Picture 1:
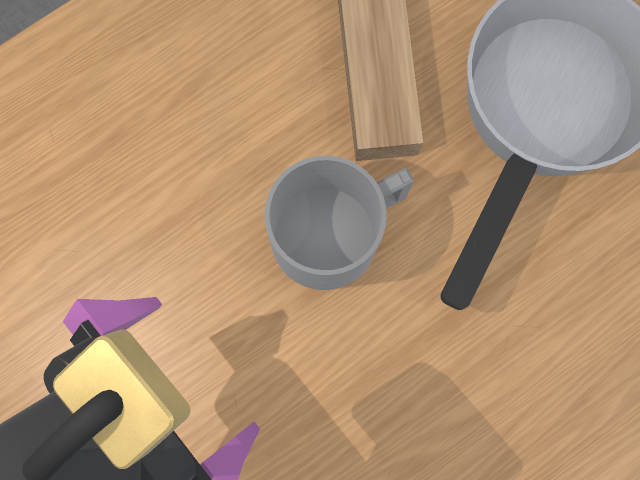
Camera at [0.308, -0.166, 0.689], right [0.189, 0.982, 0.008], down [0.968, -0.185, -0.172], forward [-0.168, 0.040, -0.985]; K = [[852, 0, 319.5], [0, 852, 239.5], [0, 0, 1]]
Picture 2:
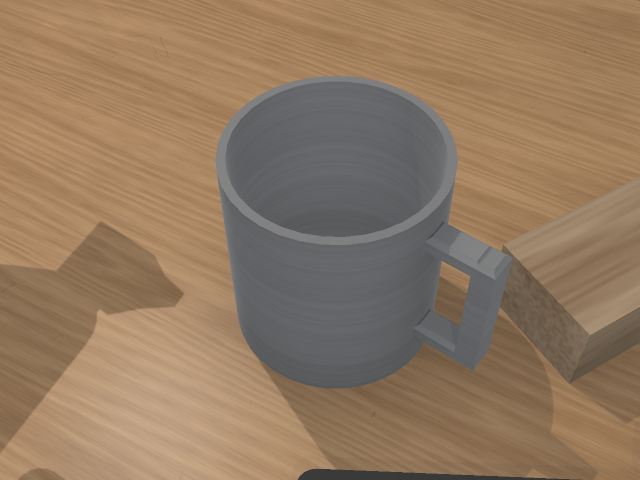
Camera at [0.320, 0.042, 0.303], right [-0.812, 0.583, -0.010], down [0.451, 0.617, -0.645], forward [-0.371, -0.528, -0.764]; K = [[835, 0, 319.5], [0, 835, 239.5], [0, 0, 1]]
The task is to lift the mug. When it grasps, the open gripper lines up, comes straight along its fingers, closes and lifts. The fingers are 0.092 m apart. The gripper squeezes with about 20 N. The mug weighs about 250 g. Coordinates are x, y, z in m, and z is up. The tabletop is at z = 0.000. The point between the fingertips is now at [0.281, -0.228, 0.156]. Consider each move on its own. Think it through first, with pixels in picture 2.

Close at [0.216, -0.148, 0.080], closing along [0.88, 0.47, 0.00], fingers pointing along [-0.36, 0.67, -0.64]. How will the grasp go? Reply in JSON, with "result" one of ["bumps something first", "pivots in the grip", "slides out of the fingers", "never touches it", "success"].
Open fingertips: [190, 274] and [310, 111]
Their height above the table: 0.080 m
Way in: a finger hits the mug at [295, 90].
Answer: {"result": "bumps something first"}

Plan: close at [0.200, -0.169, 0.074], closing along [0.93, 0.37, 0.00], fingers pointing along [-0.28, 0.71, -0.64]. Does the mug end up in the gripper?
Open fingertips: [189, 221] and [324, 84]
Their height above the table: 0.074 m
Way in: clear.
The fingers overlap it by 0.012 m from their tips.
They meet a corner or a slope.
That's too steep for friction to hold.
Answer: No

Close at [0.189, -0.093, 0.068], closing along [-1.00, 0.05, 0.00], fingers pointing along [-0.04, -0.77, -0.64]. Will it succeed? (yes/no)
Open fingertips: [295, 323] and [501, 212]
Their height above the table: 0.068 m
Way in: clear.
The fingers overlap it by 0.022 m from their tips.
Width at the pads: 0.044 m
Once gripped, the pads press on it head-on.
Weight: about 250 g
Center of mass: [347, 253]
The pads can hold that.
Answer: yes
